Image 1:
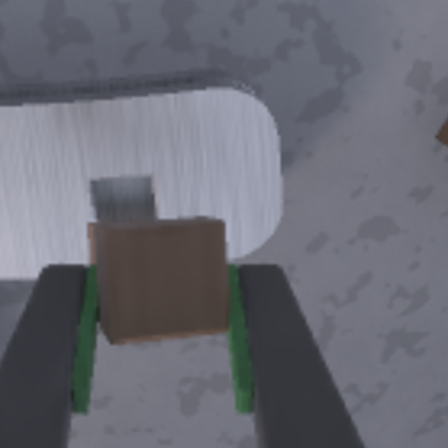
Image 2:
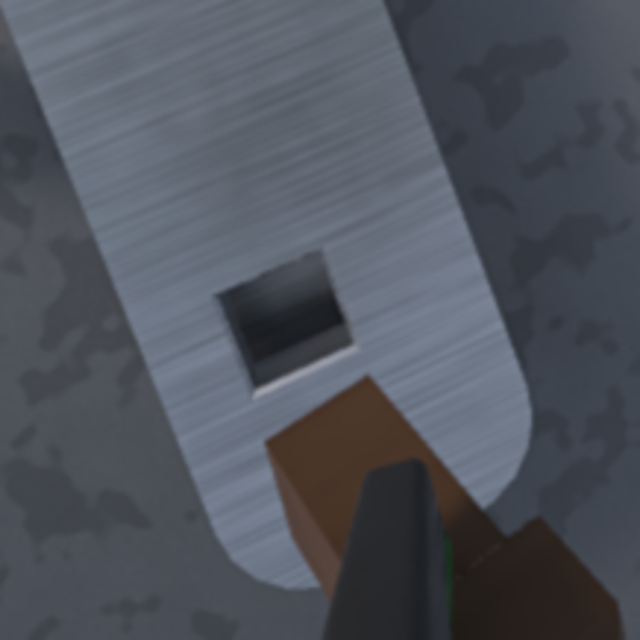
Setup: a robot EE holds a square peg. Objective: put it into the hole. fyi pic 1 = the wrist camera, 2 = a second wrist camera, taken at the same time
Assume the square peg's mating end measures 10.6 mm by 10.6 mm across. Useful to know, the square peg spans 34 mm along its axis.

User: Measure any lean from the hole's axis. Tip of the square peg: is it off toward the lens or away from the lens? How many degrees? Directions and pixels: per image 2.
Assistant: Toward the lens, 6°

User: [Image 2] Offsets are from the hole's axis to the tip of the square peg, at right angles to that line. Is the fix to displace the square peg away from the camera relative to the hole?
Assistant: Yes

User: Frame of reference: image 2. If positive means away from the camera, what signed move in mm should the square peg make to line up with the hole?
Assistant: +2 mm

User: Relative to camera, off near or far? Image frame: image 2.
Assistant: Near

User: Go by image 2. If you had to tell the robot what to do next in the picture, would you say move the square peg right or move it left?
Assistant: I'd say move it left.

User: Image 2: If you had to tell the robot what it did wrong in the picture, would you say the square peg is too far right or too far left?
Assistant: I'd say it's too far right.

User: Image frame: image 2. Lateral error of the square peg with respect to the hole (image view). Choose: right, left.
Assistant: Right

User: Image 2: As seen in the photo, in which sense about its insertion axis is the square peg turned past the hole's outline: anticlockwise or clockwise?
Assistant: clockwise

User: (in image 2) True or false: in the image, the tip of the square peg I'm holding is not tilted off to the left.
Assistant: False
